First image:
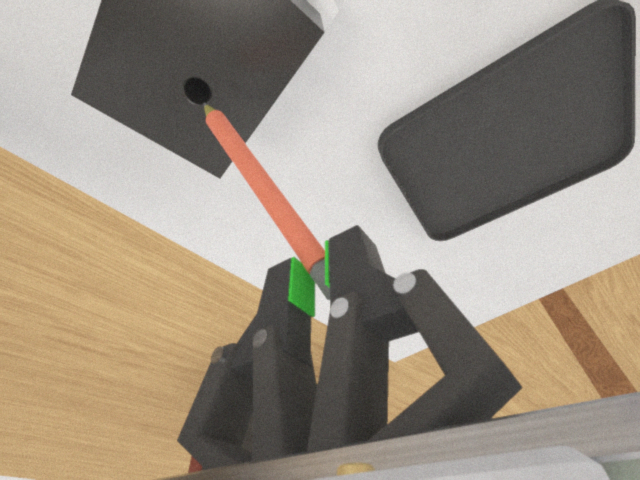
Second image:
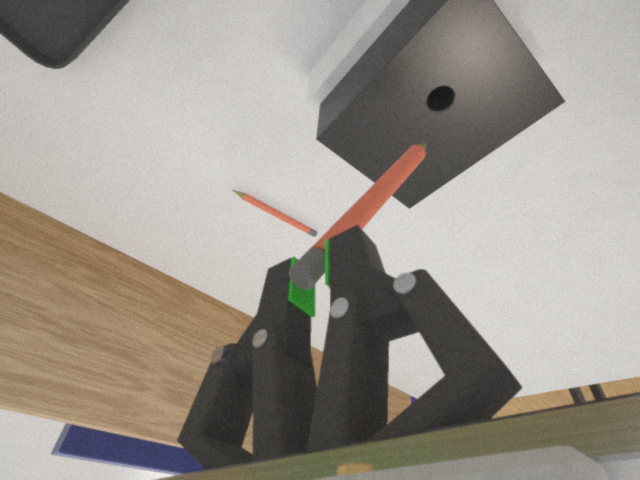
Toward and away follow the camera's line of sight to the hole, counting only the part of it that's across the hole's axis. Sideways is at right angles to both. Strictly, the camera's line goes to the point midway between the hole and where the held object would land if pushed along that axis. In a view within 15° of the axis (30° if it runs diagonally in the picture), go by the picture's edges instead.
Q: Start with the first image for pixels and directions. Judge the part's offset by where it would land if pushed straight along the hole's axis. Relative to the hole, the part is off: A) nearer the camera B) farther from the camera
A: A

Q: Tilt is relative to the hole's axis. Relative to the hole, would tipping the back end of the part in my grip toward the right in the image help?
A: No

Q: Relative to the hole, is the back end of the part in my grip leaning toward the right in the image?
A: Yes

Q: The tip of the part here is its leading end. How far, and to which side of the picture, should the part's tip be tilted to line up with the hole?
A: 28° to the right

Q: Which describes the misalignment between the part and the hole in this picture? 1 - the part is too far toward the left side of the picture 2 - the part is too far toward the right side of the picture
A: 2

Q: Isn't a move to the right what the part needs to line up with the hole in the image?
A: No

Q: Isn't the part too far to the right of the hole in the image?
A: Yes
